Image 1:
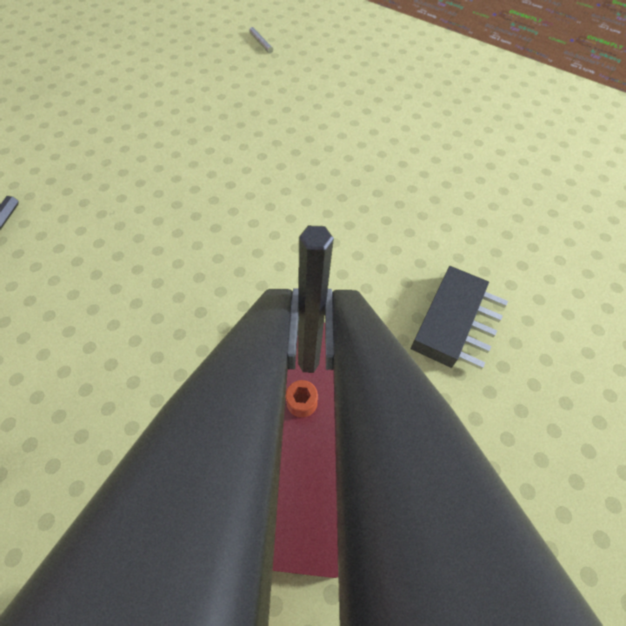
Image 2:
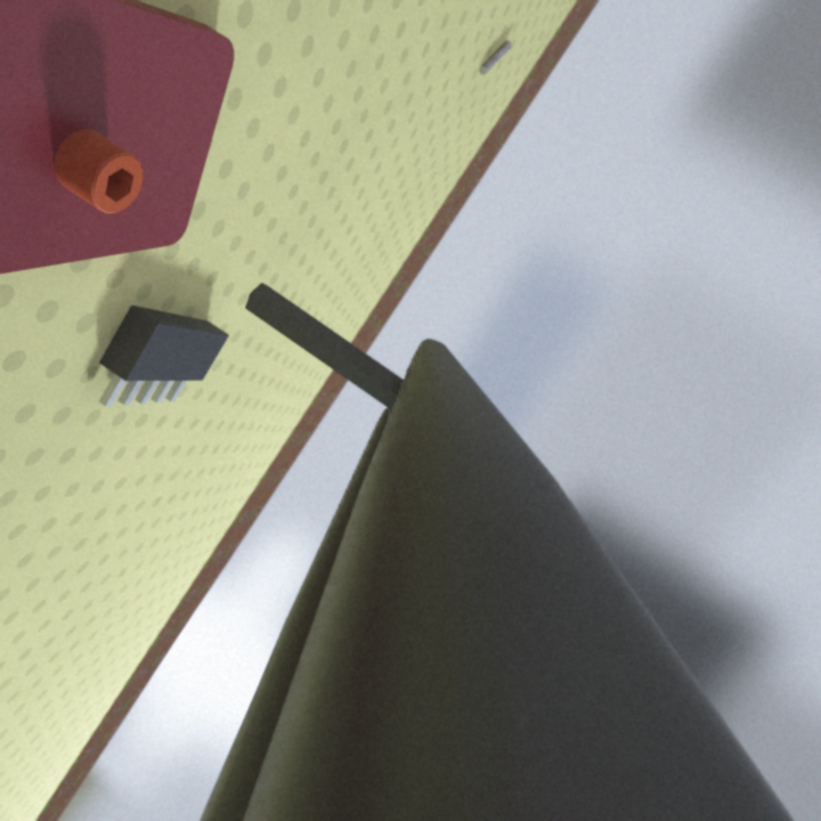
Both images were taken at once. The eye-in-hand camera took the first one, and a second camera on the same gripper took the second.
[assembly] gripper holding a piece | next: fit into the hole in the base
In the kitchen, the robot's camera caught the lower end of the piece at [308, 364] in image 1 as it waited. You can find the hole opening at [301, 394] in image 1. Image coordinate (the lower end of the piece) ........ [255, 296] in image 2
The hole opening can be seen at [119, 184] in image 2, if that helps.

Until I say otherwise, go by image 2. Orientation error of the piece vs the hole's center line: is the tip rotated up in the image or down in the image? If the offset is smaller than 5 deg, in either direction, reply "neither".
neither

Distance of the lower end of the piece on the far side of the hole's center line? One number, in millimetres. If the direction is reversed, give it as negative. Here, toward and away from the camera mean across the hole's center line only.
+0.2

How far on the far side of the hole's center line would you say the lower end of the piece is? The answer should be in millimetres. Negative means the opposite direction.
+0.2

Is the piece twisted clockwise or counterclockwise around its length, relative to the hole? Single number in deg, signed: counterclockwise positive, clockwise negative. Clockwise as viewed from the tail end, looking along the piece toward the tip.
+5

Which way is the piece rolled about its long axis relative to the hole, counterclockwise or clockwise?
counterclockwise

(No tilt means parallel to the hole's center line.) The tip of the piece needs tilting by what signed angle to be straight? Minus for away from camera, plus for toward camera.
-2°

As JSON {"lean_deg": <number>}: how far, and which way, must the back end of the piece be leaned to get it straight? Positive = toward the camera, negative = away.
{"lean_deg": 2}

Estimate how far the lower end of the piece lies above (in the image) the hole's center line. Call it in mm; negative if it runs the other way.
-3.3

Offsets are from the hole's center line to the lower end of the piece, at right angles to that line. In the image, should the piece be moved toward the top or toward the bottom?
Top
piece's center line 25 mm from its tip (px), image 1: [310, 323]
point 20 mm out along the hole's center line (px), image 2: [208, 243]
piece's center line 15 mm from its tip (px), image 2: [324, 344]
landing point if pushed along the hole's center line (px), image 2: [110, 200]
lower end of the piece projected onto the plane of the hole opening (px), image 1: [309, 399]
